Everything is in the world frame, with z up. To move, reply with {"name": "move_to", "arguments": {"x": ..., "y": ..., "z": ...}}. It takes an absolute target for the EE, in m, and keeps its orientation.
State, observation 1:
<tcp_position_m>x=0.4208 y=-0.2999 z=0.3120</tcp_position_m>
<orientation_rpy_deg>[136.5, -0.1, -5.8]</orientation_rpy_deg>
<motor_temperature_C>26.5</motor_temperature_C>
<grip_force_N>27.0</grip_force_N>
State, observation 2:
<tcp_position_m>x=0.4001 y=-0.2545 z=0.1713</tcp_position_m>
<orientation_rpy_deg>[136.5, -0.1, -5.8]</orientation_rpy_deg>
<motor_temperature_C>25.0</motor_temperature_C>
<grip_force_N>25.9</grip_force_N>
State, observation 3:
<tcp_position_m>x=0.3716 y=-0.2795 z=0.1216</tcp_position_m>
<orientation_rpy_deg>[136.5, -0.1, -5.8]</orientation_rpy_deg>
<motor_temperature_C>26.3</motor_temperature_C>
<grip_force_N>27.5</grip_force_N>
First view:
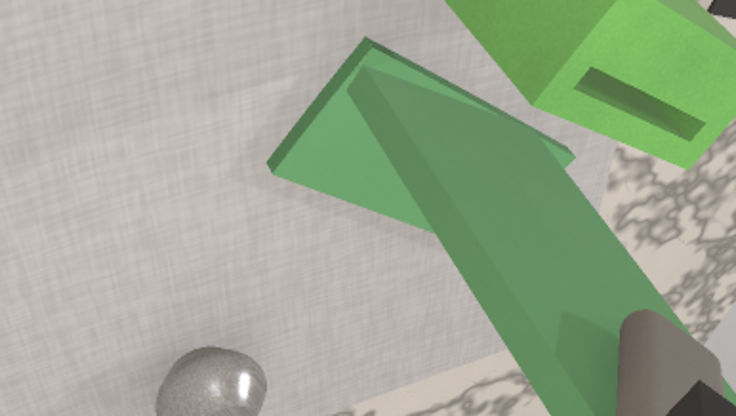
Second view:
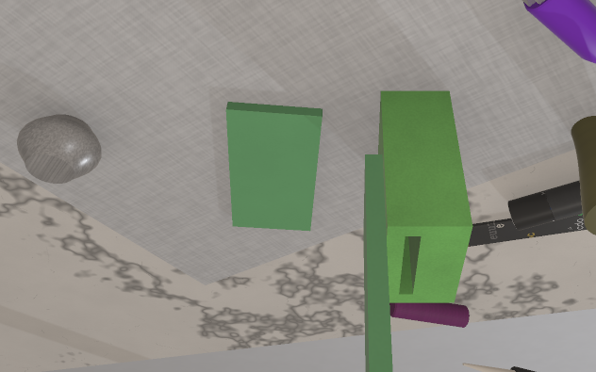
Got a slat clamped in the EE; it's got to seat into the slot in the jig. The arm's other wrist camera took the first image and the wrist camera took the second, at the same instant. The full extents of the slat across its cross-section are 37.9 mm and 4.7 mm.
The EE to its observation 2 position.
{"name": "move_to", "arguments": {"x": 0.4001, "y": -0.2545, "z": 0.1713}}
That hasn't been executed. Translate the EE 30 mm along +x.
{"name": "move_to", "arguments": {"x": 0.4016, "y": -0.2795, "z": 0.1216}}
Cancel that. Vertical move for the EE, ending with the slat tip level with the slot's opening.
{"name": "move_to", "arguments": {"x": 0.3716, "y": -0.2795, "z": 0.1198}}
